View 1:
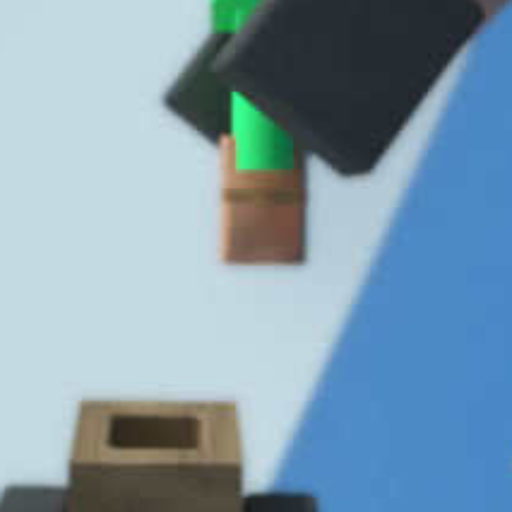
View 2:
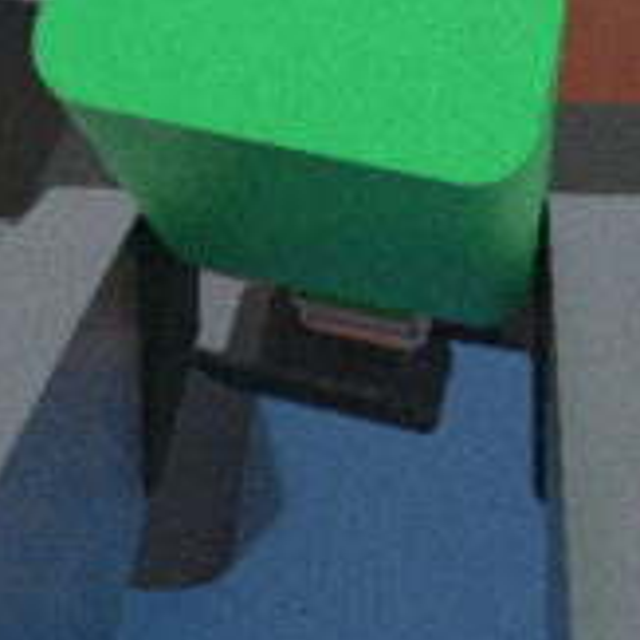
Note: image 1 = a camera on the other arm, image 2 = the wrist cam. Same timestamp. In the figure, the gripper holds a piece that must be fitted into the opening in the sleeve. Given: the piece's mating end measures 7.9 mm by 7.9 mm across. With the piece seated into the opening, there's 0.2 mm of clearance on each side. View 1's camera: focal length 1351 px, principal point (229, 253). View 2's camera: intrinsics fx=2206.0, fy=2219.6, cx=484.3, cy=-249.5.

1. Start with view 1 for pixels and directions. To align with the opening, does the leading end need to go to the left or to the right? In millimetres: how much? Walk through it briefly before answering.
Leading end at (262, 264), opening at (157, 429)
Gap along the axis ≈ 13.8 mm
Pushed straight in, it lands at (257, 405)
Its miss has a component of 99.6 px to the right
Scale that way ≈ 10.77 px/mm
Offset = 99.6 / 10.77 = 9.2 mm
Final answer: Left, 9.2 mm
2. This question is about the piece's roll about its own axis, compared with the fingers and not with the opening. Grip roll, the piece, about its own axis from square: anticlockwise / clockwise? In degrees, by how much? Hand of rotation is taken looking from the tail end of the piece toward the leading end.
Clockwise, 11°
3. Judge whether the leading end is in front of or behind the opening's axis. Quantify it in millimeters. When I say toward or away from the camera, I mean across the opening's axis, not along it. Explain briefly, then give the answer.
View 1: leading end at (262, 264), opening at (157, 429)
View 2: leading end at (375, 276), opening at (375, 172)
Let g be the gap along the axis, d the offset away from view 1's camera, and s the offset to the right in view 1
s ≈ 9.3 mm
In view 1 it looks 15.2 mm out along the axis: 0.93 g + 0.37 d - 0.02 s = 15.2
In view 2 it looks -4.2 mm out along the axis: 0.38 g - 0.81 d - 0.45 s = -4.2
Solving: g = 13.9 mm, d = 6.6 mm
Final answer: Behind, 6.6 mm
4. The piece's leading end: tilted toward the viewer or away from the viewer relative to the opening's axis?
Toward
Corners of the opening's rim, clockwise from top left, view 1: (113, 412), (203, 413), (204, 448), (108, 447)
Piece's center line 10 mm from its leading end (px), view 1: (263, 156)
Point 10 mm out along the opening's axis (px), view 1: (158, 323)
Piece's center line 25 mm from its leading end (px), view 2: (351, 193)
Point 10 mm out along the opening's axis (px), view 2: (331, 134)
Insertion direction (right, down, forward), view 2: [0.25, 0.42, 0.87]
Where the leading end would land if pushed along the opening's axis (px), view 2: (434, 319)
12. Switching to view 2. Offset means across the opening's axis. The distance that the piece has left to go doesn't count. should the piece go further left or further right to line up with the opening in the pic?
further left
